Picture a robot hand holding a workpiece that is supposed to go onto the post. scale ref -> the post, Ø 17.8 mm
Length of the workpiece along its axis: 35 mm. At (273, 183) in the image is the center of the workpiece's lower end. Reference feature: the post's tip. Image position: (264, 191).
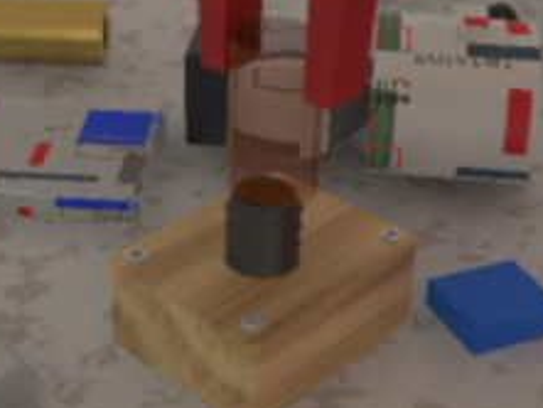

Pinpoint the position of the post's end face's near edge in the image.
(263, 207)

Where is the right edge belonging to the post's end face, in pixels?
(295, 192)

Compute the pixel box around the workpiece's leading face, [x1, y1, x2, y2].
[227, 161, 319, 207]

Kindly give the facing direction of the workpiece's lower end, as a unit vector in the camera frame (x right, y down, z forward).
[-0.02, 0.85, 0.53]

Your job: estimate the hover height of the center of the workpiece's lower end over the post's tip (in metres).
0.0019 m

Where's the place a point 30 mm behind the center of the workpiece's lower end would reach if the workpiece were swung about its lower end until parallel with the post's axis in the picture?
(277, 59)

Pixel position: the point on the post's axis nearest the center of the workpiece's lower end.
(264, 184)

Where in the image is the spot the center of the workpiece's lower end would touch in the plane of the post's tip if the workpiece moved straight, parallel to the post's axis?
(273, 190)

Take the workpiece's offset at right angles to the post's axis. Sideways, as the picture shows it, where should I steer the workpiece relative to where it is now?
Further left

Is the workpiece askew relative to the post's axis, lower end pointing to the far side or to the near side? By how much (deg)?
Near side, 0.1 degrees

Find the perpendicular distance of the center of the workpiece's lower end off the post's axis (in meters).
0.0020 m
